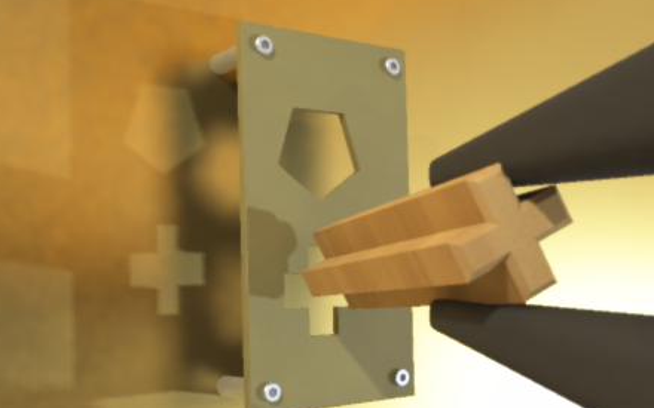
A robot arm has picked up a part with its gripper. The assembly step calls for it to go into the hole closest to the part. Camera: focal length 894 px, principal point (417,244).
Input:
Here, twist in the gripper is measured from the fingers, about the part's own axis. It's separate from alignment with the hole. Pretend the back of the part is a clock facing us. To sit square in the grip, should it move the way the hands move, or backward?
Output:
It should move the way the hands move, 26.5°.
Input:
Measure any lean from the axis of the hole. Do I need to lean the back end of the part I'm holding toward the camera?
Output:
No.
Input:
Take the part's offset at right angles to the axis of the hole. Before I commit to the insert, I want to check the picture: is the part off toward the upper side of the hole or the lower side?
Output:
It's off toward the upper side in the picture.
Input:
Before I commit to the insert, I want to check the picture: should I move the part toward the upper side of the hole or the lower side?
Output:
Move it toward the lower side in the picture.
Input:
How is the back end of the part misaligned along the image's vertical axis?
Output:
Tilted up
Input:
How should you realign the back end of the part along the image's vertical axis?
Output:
Tilt it down
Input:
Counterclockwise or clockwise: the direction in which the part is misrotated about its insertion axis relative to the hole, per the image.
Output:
counterclockwise
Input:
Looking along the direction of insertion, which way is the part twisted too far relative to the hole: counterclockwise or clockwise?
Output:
counterclockwise
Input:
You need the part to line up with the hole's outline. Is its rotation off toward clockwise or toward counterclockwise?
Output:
It's off toward counterclockwise.
